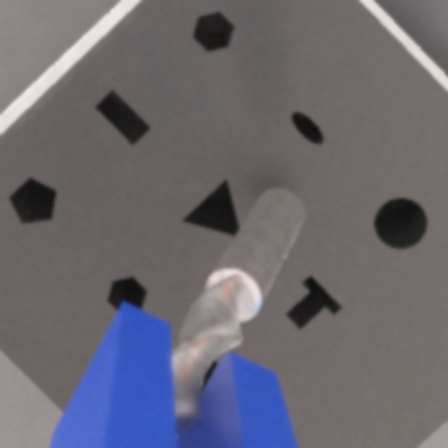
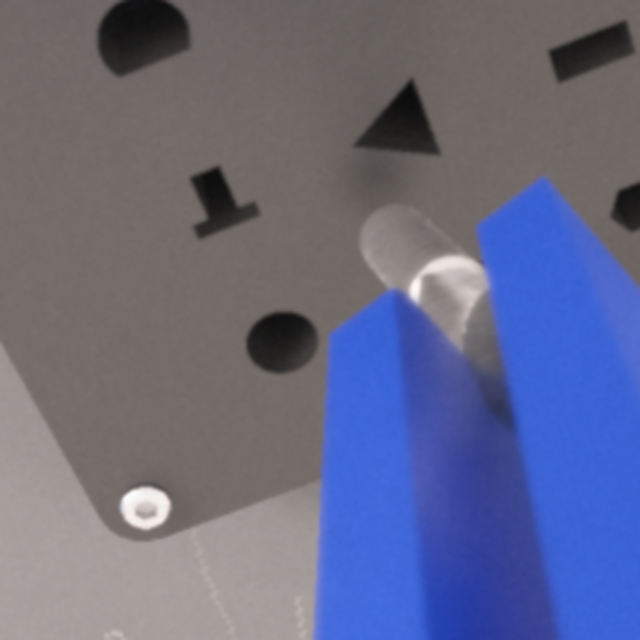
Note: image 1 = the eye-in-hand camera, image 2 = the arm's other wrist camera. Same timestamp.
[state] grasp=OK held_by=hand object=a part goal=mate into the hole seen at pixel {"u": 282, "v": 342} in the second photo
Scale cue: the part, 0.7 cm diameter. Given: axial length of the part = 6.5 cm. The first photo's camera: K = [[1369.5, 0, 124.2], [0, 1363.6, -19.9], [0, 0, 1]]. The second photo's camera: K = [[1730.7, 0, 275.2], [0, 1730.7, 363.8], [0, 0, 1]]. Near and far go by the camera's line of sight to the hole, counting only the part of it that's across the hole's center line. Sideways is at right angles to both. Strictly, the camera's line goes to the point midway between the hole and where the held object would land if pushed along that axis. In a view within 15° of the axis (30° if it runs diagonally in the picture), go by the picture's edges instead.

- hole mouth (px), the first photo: (400, 223)
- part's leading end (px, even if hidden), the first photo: (281, 209)
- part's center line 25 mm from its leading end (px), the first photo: (239, 283)
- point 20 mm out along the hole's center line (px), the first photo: (426, 266)
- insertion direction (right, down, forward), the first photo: [0.03, -0.11, 0.99]
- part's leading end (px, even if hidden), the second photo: (394, 238)
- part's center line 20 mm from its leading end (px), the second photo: (432, 278)
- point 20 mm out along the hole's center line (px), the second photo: (303, 450)
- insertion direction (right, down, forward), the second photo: [-0.10, -0.52, 0.85]
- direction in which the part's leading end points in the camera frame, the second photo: [-0.10, -0.24, 0.97]
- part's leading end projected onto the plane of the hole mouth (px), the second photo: (385, 210)
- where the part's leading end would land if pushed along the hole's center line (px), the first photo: (277, 198)

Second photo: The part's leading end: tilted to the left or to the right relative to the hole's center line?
left

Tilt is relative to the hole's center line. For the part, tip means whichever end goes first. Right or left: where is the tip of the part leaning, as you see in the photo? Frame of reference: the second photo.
left

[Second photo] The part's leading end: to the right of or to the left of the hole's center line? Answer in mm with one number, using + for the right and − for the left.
+13.7

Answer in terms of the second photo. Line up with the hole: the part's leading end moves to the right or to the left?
left

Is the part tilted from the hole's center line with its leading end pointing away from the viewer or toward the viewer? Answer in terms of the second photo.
away

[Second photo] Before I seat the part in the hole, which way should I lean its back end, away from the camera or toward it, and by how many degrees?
Away from the camera, by 17.1 degrees.

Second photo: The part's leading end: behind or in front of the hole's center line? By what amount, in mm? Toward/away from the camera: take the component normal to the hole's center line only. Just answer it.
12.2 mm in front
